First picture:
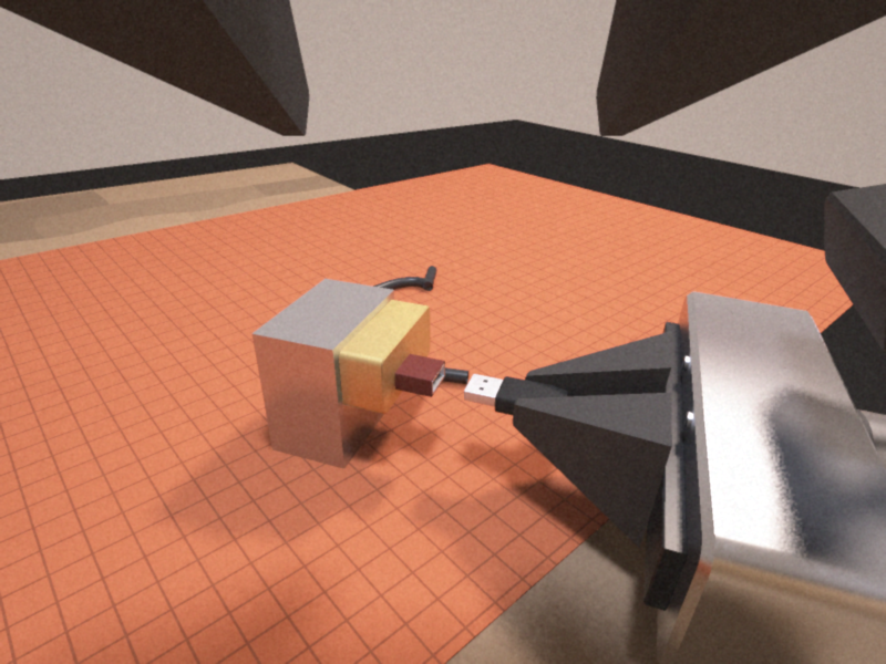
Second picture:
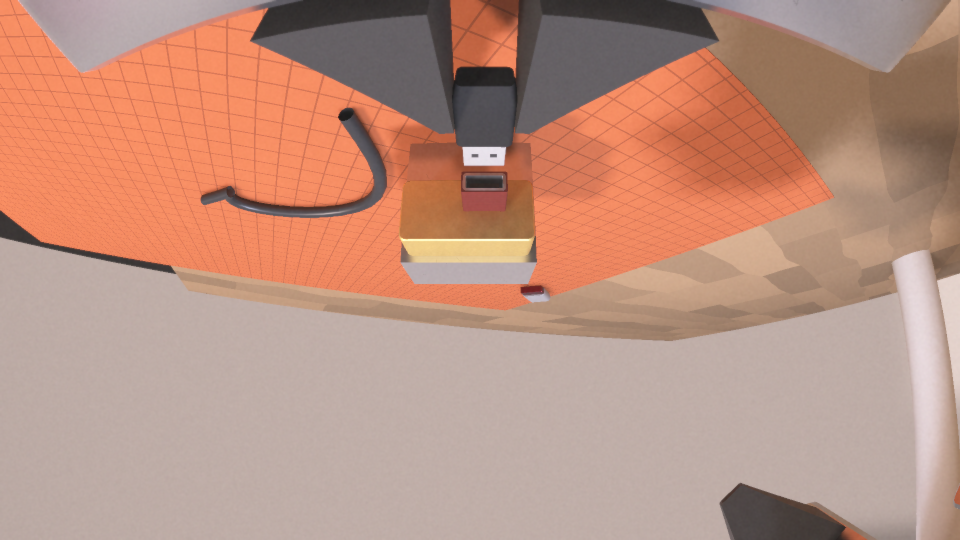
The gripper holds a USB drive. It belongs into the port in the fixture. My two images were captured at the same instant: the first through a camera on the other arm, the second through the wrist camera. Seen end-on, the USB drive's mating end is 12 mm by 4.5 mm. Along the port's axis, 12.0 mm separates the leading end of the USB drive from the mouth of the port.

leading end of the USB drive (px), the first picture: [468, 386]
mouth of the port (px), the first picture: [438, 378]
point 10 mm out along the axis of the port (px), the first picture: [463, 383]
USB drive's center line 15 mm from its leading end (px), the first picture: [507, 395]
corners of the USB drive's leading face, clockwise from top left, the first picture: [473, 373], [473, 383], [463, 400], [463, 390]
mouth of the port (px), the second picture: [484, 181]
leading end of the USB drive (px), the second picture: [484, 159]
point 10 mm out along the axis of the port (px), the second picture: [484, 165]
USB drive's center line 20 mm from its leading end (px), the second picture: [484, 118]
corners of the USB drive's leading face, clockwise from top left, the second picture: [464, 153], [503, 153], [504, 166], [463, 166]
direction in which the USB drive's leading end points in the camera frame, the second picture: [-0.01, 0.29, 0.96]
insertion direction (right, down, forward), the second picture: [0.00, 0.29, 0.96]
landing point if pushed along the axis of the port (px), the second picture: [484, 179]
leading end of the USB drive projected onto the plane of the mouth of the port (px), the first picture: [438, 380]

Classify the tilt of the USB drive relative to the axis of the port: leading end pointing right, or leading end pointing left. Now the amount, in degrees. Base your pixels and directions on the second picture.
0.4° left

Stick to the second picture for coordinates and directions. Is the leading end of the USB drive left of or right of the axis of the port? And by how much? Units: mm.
0 mm

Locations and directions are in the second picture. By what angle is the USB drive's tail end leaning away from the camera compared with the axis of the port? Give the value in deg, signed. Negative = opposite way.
-0.1

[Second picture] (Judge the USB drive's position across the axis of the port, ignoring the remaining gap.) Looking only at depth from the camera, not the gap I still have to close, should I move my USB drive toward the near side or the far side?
Toward the near side.
